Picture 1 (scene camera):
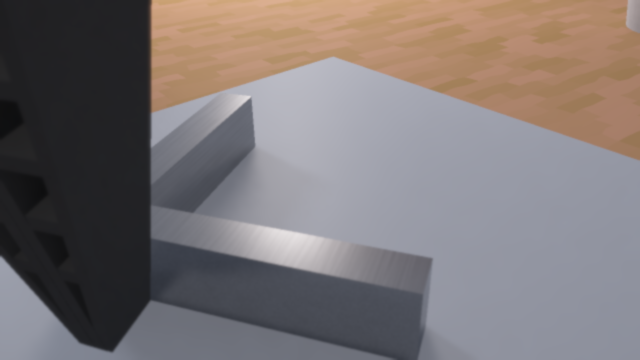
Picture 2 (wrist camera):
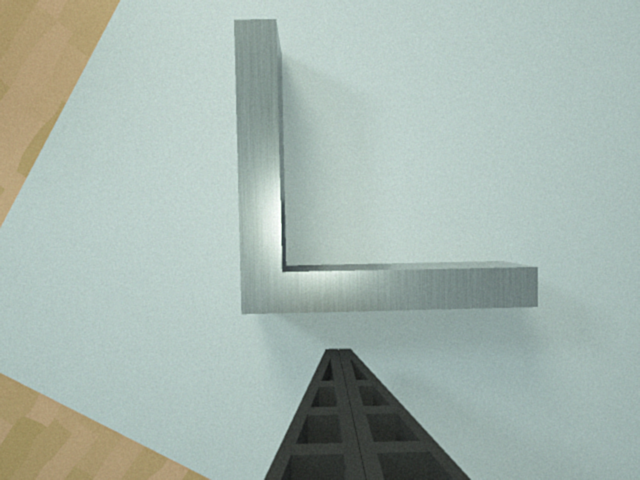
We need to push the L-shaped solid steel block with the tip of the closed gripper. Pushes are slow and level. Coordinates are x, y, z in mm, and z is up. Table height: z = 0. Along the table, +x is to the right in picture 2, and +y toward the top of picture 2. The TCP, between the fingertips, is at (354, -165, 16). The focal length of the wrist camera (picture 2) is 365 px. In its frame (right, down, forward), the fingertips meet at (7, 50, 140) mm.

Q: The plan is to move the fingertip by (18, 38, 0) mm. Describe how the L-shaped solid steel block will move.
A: It slides, and turns counterclockwise by about 15° (seen from above).

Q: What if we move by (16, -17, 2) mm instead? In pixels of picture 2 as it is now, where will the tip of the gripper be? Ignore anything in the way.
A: (379, 414)

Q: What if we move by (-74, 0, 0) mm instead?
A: (142, 371)
